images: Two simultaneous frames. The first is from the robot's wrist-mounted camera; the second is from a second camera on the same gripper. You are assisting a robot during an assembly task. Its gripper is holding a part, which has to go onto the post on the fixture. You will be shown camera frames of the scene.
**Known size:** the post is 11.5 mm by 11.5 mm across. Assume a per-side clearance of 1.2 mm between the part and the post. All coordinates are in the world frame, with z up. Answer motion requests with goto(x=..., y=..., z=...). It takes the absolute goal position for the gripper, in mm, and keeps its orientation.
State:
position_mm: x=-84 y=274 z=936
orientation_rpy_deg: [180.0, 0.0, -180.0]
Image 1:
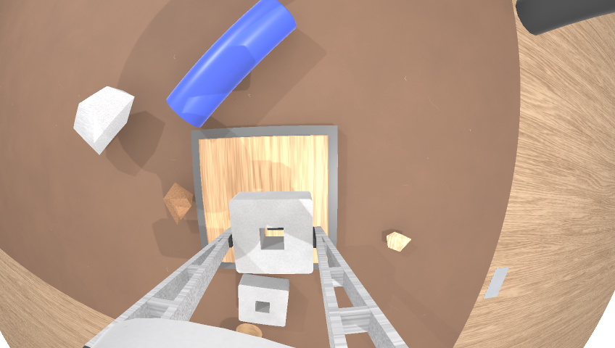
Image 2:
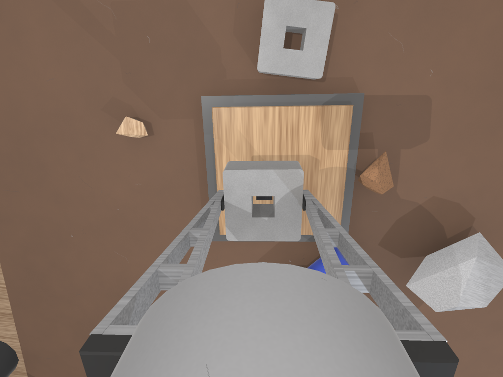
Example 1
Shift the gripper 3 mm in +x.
goto(x=-81, y=274, z=936)
